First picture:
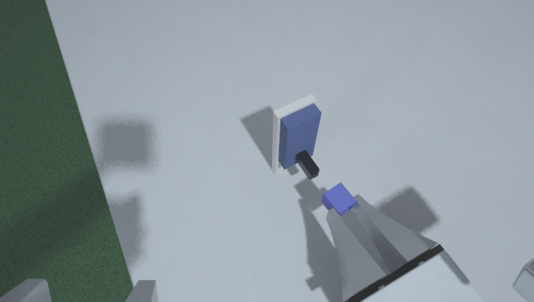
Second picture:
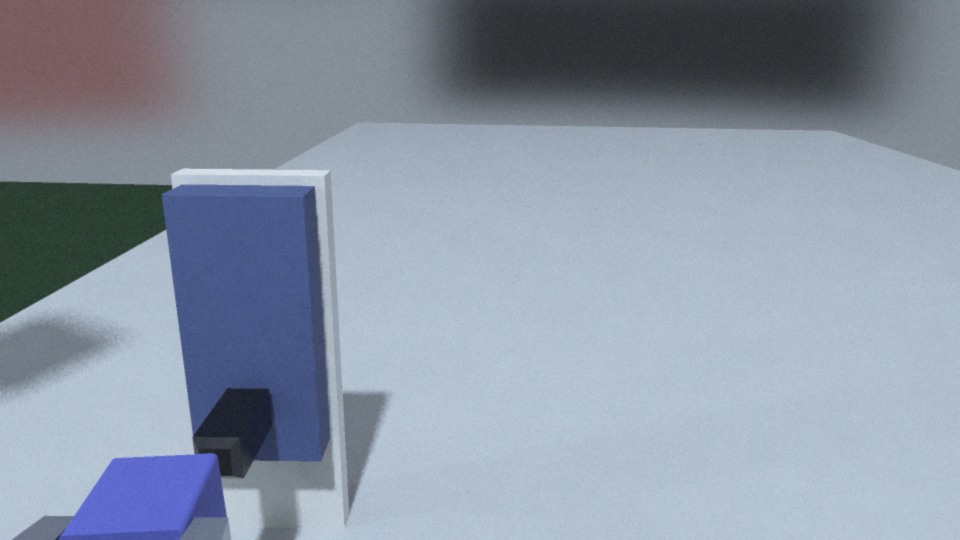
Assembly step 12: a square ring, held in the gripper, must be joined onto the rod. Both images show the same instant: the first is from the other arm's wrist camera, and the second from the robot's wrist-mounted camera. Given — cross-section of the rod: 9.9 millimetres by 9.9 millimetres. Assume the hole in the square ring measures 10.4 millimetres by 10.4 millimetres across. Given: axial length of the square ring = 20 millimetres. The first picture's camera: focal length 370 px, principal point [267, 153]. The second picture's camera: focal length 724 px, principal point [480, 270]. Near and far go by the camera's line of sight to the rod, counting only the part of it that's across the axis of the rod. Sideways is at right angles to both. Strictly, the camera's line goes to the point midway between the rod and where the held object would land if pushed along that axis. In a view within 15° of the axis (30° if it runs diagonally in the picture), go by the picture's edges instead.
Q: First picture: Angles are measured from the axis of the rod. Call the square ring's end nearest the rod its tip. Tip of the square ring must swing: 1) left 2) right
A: 2
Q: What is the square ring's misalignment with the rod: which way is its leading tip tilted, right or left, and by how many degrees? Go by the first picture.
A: Left, 3 degrees
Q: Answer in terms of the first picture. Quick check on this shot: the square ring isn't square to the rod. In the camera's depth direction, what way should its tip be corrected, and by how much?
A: Away from the camera, 4°
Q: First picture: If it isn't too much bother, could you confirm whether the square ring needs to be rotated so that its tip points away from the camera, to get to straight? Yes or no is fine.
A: Yes
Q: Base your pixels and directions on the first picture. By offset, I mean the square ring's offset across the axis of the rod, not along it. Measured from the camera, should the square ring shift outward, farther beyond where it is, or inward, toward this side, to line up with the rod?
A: Outward
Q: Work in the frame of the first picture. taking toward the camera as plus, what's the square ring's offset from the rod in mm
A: +6.0 mm
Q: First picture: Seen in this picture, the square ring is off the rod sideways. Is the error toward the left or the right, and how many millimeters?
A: Toward the right, 2.8 mm
